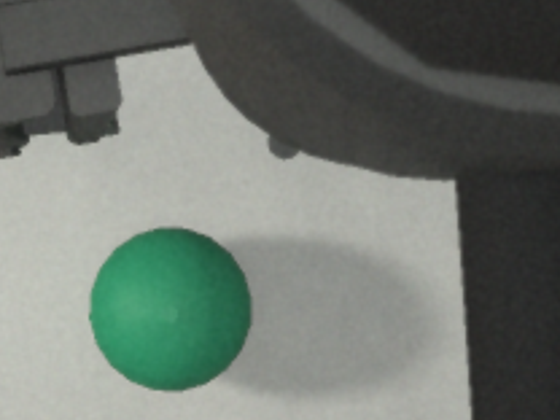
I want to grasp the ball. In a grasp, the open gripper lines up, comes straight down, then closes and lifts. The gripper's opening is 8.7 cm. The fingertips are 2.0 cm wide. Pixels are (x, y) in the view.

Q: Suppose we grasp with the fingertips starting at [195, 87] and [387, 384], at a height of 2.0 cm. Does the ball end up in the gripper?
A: No
